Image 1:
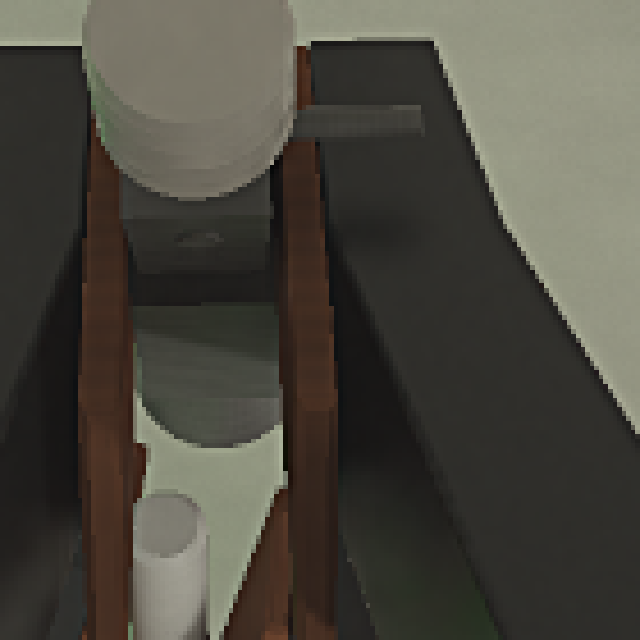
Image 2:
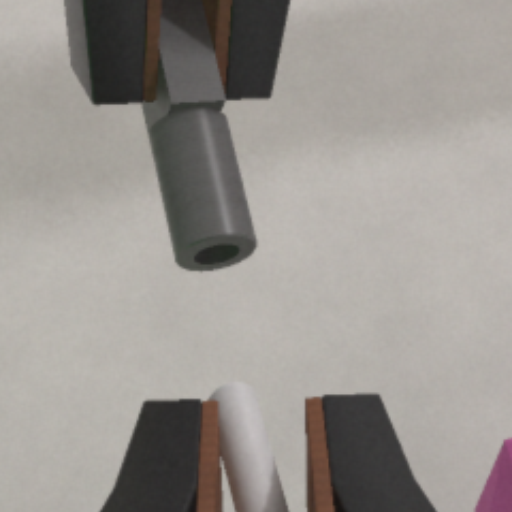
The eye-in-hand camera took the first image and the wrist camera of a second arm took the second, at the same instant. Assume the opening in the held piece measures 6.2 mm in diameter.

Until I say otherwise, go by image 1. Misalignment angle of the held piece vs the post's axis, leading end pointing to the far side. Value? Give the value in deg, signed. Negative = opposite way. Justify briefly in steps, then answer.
If it were straight, the held piece would be seen about 26° from end-on
It's seen about 14° from end-on
Its tail end leans 26 - 14 = 12° to the near side, so its leading end points to the far side
Final answer: 12

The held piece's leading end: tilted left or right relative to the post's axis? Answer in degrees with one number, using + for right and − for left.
1

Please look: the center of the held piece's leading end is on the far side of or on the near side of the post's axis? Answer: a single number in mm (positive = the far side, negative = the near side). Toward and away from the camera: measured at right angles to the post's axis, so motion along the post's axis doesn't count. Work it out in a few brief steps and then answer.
Image 1: leading end at [217, 363], post at [165, 526]
Image 2: leading end at [216, 254], post at [230, 392]
Let g be the gap along the axis, d the offset away from image 1's camera, and s the offset to the right in image 1
s ≈ 3.9 mm
In image 1 it looks 10.0 mm out along the axis: 0.39 g + 0.92 d - 0.02 s = 10.0
In image 2 it looks 18.0 mm out along the axis: 0.88 g - 0.45 d - 0.16 s = 18.0
Solving: g = 22.0 mm, d = 1.6 mm
Final answer: 1.6

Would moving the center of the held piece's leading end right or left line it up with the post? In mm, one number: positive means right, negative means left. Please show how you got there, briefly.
Leading end at [217, 363], post at [165, 526]
Gap along the axis ≈ 21.9 mm
Pushed straight on, it lands at [219, 501]
Its miss has a component of 54.4 px right
Scale that way ≈ 14.12 px/mm
Offset = 54.4 / 14.12 = 3.9 mm
Final answer: -3.9
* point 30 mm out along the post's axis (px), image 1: [156, 331]
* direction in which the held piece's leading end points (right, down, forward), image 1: [0.03, 0.46, 0.89]
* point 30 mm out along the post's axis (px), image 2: [178, 200]
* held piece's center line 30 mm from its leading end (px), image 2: [173, 64]
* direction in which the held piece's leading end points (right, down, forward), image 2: [0.22, 0.89, -0.39]
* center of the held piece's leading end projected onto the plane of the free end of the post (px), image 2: [257, 396]

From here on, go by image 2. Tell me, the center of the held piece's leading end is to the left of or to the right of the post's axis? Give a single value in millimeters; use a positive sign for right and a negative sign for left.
3.0

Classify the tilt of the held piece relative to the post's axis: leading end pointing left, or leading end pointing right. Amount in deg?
left, 3 degrees

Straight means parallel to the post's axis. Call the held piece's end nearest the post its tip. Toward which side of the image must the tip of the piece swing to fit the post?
Right
